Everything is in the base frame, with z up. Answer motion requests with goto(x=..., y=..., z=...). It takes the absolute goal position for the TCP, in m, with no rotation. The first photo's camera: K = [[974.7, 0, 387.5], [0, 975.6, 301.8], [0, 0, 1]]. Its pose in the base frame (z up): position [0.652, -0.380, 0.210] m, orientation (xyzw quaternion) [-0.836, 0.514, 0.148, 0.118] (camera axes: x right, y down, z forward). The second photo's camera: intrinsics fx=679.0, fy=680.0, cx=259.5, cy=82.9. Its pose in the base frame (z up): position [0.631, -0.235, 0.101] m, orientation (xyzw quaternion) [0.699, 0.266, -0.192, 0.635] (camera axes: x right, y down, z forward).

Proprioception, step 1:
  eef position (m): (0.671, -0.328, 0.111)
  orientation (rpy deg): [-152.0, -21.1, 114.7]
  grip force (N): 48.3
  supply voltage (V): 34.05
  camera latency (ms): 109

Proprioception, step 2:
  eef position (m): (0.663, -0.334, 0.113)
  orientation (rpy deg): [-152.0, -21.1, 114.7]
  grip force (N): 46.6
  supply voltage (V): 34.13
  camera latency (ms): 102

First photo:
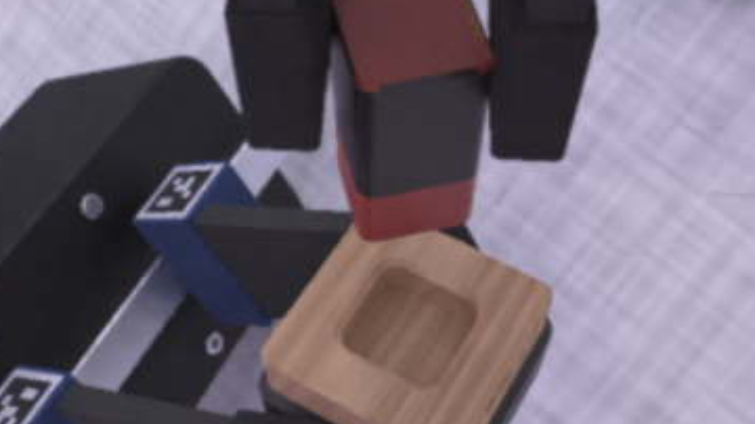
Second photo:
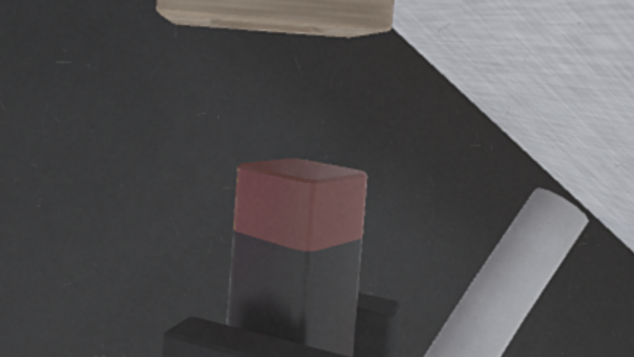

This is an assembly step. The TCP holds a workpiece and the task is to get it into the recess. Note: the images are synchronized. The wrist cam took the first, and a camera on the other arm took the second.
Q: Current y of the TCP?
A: -0.334

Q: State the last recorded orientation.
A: [-152.0, -21.1, 114.7]

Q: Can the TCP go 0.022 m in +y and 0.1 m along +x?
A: goto(x=0.763, y=-0.312, z=0.113)

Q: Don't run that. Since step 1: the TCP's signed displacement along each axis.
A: (-0.008, -0.006, 0.002)
